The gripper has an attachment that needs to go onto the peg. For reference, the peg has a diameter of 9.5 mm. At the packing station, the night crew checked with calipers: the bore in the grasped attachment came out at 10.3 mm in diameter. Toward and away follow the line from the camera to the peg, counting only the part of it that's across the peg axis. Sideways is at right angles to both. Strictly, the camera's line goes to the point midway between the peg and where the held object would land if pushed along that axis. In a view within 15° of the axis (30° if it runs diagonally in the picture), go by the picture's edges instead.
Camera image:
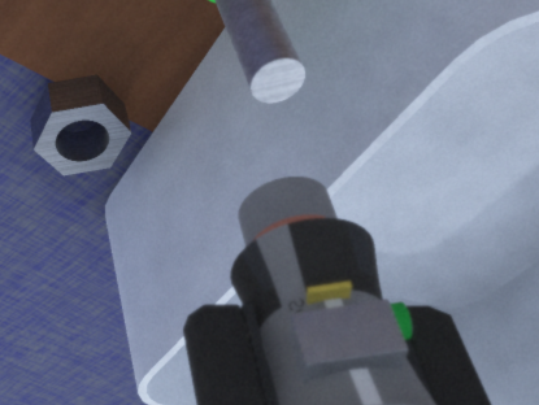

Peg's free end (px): (277, 81)
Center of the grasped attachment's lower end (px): (282, 206)
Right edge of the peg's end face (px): (304, 69)
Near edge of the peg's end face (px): (270, 62)
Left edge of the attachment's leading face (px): (239, 222)
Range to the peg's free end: 14.2 cm
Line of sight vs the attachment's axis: 50°
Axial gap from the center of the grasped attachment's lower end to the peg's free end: 25 mm
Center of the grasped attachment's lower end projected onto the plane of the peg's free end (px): (243, 103)
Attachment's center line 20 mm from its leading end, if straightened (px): (321, 309)

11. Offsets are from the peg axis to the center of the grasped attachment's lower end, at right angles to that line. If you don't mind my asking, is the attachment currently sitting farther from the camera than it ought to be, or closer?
farther

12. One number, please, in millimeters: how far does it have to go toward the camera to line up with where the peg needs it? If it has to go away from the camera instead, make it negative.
+1 mm

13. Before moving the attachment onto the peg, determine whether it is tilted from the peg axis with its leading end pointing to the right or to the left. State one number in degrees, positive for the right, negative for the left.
2

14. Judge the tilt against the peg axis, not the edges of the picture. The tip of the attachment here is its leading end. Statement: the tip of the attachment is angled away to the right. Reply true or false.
true
